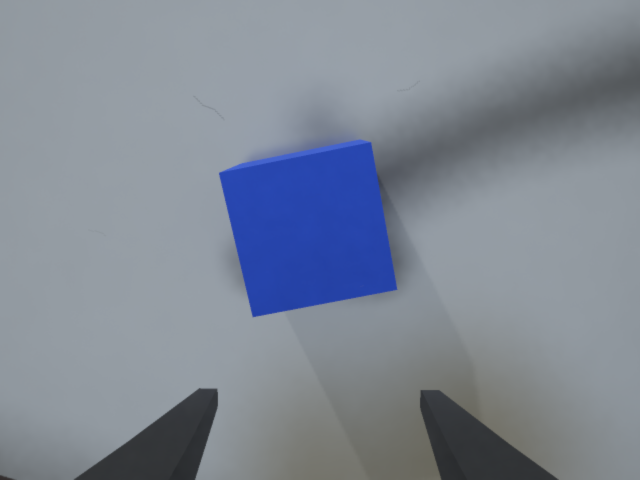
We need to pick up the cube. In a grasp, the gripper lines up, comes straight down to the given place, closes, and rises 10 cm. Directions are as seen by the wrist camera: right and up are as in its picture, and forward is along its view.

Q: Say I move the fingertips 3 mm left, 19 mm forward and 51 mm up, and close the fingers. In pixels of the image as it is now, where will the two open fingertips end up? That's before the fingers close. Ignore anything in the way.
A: (219, 228) and (400, 229)

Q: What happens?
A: It's held firmly, and lifts cleanly.
